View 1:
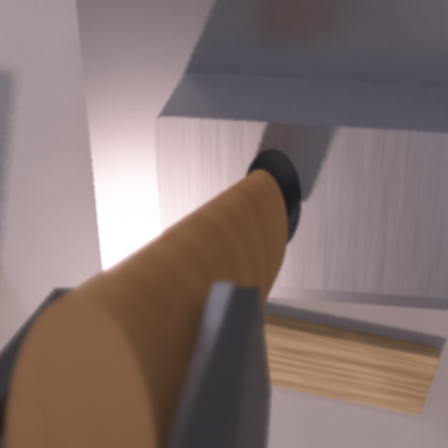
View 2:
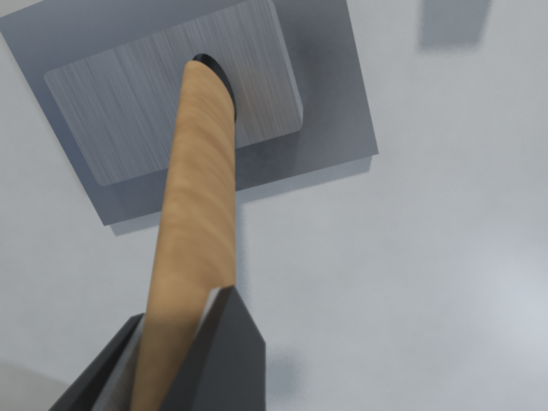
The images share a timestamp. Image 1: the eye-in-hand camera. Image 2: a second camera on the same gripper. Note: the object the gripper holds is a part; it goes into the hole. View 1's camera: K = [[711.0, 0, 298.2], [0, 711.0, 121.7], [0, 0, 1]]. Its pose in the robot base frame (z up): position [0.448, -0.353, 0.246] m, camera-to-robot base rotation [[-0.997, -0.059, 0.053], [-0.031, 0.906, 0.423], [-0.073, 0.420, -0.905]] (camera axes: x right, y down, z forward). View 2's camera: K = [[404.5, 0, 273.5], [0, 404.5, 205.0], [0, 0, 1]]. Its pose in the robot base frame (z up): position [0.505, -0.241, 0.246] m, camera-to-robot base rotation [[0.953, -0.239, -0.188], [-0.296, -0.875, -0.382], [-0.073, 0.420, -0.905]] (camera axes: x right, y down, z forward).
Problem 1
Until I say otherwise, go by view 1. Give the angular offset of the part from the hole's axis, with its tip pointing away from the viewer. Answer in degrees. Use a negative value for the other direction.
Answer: 23
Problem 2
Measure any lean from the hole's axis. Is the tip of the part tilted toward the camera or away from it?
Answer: away
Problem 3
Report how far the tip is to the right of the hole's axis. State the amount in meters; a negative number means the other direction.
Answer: -0.0013
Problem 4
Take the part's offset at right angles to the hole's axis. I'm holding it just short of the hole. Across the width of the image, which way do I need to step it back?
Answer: To the right.
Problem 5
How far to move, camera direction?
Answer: 1.4 mm toward the camera.
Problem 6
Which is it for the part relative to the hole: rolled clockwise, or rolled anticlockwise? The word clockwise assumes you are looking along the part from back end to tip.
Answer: anticlockwise
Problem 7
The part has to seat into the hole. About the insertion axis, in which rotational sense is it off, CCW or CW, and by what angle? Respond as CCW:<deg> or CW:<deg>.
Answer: CCW:6
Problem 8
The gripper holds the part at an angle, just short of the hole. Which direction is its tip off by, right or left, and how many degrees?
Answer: Right, 5 degrees
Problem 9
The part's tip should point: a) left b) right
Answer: a
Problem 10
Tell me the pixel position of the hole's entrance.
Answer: (271, 202)
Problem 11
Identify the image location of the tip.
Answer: (261, 227)
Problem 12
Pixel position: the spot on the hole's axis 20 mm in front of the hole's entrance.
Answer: (262, 246)
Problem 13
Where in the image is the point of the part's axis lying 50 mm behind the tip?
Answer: (224, 275)
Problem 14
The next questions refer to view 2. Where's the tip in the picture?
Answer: (210, 95)
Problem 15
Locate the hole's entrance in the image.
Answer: (213, 94)
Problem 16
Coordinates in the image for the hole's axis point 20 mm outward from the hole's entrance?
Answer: (201, 105)
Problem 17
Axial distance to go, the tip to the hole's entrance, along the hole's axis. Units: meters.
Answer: 0.0101 m
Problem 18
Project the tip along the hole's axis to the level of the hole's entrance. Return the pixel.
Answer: (215, 90)
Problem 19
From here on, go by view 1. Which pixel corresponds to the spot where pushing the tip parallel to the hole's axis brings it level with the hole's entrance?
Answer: (266, 205)
